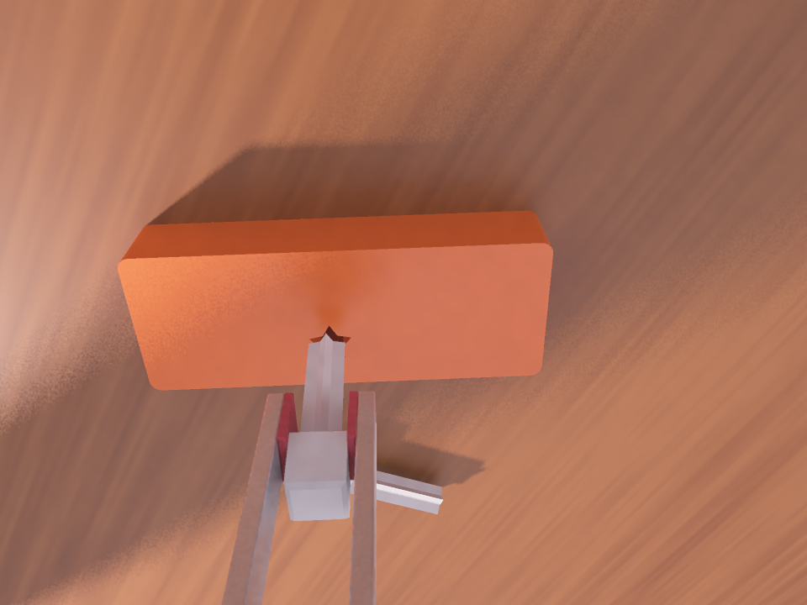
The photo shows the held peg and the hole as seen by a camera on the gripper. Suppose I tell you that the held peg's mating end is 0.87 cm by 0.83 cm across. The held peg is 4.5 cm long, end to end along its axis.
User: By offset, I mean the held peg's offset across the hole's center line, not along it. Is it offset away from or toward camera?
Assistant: Toward
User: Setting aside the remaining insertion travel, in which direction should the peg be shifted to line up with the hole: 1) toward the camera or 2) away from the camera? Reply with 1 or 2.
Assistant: 2
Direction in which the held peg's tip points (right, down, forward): [-0.05, -0.62, 0.78]
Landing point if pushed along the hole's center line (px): (328, 332)
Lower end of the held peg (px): (327, 347)
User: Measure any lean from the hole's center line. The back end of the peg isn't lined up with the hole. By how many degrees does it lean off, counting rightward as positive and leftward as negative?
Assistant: +2°
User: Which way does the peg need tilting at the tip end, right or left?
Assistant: Right
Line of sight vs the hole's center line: 36 degrees
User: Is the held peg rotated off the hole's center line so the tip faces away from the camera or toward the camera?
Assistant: Toward
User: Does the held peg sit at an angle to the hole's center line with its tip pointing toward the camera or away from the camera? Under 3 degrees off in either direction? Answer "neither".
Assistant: Toward
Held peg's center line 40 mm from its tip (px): (318, 484)
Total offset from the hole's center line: 3.6 mm
